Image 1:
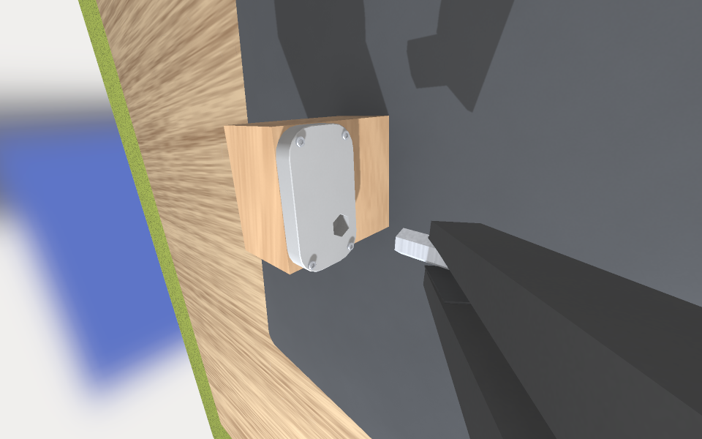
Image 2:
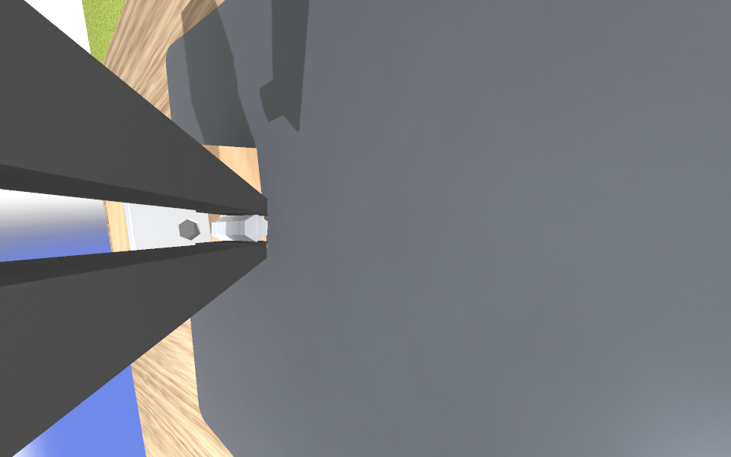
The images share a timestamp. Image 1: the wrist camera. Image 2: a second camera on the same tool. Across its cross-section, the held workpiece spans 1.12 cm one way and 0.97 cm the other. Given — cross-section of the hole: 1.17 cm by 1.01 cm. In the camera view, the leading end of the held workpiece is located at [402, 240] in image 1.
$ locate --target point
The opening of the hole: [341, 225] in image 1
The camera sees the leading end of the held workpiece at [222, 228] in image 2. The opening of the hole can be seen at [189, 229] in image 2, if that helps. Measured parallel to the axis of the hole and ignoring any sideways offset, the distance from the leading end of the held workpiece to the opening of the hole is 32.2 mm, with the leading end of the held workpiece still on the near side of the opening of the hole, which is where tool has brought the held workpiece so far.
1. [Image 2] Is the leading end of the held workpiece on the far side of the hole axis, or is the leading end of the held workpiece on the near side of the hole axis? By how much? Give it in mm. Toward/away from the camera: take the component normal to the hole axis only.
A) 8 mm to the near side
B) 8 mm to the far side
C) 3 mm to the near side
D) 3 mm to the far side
D
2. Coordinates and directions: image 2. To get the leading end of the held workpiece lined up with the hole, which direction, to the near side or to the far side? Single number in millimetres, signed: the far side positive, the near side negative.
-3
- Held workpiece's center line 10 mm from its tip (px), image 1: [423, 247]
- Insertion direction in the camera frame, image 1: [-0.72, -0.21, 0.66]
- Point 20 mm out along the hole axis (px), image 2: [204, 229]
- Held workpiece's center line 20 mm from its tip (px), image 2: [242, 228]
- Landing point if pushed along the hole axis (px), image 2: [196, 228]
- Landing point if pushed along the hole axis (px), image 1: [346, 223]
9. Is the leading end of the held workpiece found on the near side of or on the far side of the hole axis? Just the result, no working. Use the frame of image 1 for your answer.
Far side
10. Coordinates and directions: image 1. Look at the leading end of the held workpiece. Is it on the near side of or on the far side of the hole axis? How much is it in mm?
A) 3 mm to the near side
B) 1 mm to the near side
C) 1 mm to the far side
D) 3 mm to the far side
D
